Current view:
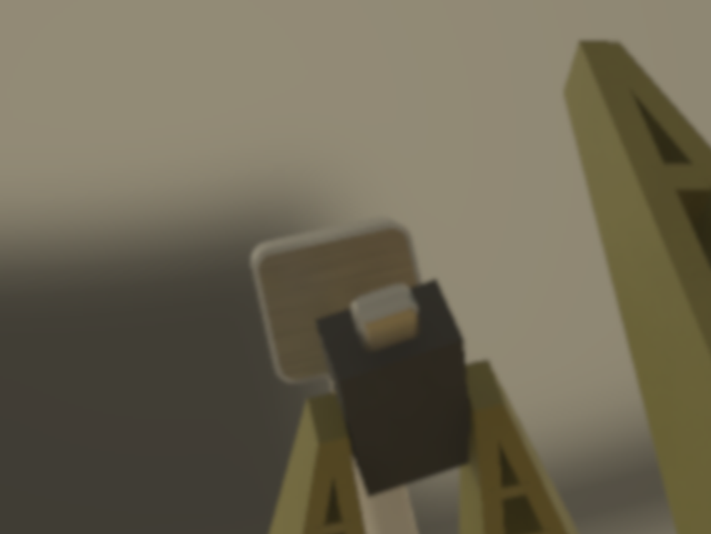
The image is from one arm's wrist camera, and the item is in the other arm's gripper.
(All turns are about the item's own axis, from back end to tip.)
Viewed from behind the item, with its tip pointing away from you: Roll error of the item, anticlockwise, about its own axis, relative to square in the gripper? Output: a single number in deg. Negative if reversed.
-6
